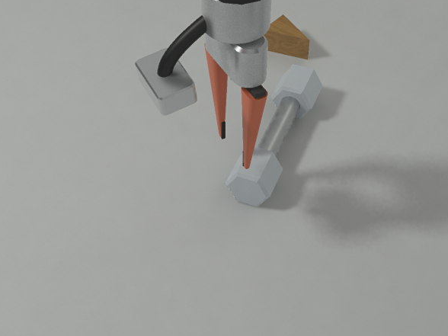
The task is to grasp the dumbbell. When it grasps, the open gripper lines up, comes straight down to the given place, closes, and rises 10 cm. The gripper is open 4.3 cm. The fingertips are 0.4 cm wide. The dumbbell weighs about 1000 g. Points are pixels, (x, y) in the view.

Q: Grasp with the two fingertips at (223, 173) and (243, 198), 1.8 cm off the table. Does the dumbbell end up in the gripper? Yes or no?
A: No
